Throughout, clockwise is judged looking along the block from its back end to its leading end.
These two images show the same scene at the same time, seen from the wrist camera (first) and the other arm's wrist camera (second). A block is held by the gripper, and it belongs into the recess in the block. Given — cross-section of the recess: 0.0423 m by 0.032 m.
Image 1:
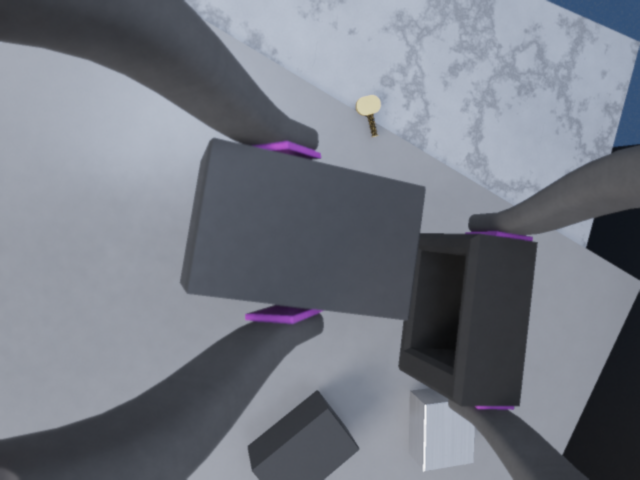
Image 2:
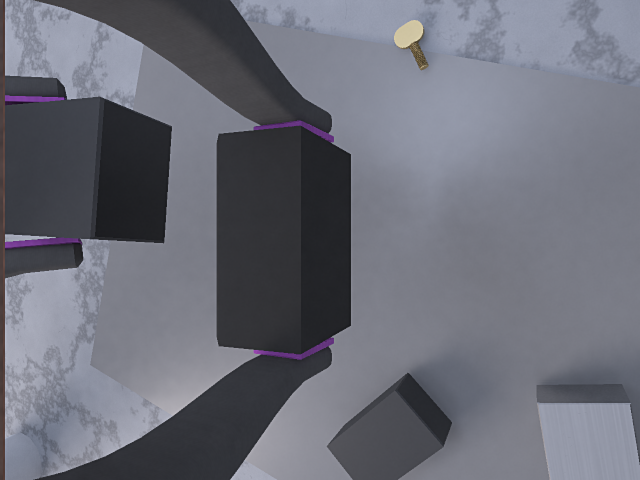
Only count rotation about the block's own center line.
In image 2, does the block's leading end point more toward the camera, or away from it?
Toward
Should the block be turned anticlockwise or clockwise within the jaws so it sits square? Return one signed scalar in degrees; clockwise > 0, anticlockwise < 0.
2
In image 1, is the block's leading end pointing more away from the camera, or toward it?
Away
